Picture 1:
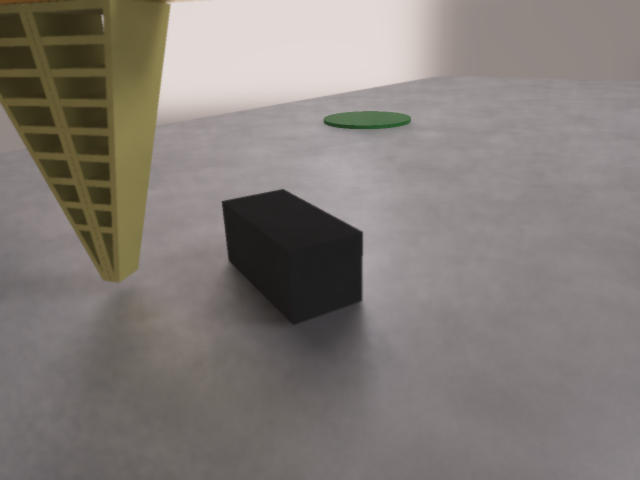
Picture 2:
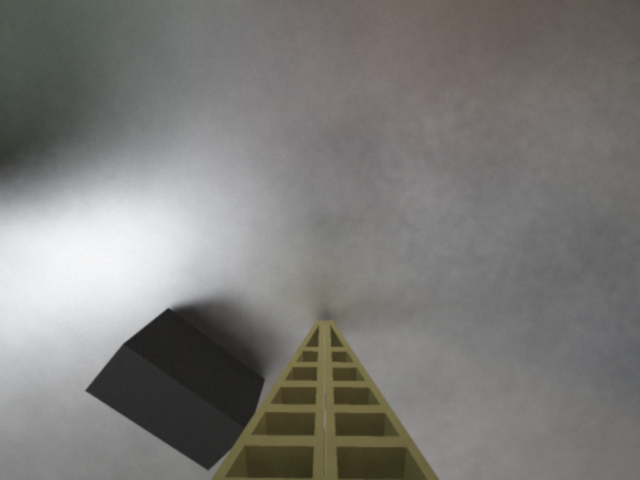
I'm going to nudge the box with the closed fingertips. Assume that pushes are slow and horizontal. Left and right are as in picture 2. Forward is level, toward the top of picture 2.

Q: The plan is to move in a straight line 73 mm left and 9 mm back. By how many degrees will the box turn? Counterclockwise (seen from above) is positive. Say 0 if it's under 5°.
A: 32

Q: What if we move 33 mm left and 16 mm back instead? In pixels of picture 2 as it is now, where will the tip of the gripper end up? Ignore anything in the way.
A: (257, 359)
